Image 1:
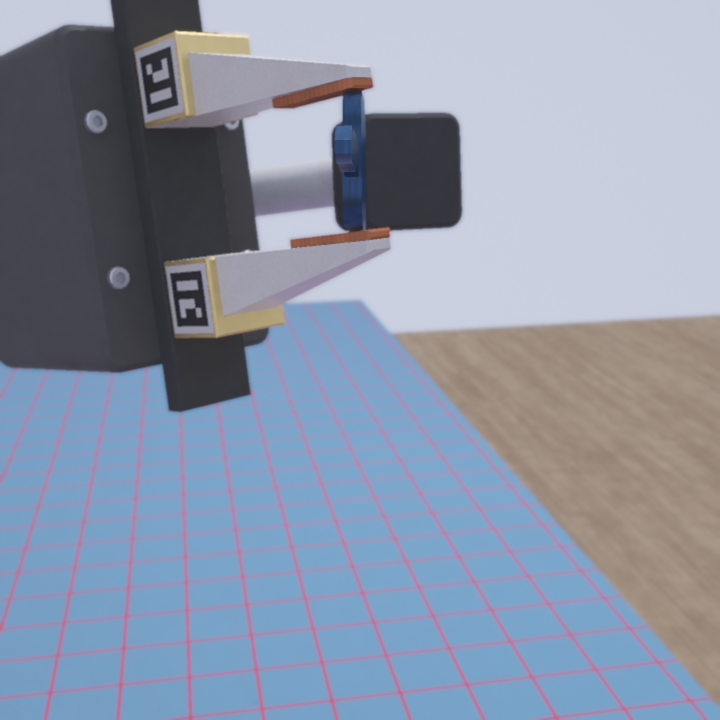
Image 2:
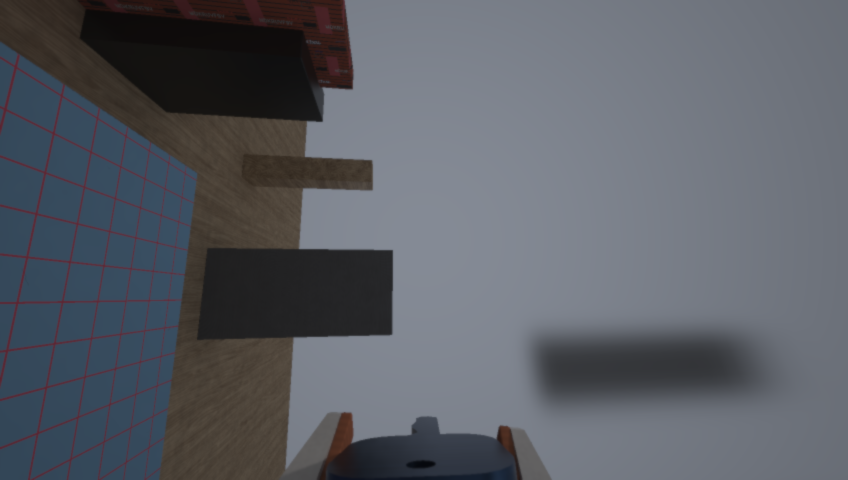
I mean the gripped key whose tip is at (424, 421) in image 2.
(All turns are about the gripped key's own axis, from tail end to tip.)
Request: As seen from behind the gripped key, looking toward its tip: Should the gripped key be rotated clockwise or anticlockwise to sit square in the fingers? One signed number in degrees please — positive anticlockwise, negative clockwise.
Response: -6
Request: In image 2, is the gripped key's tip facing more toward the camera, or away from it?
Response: away
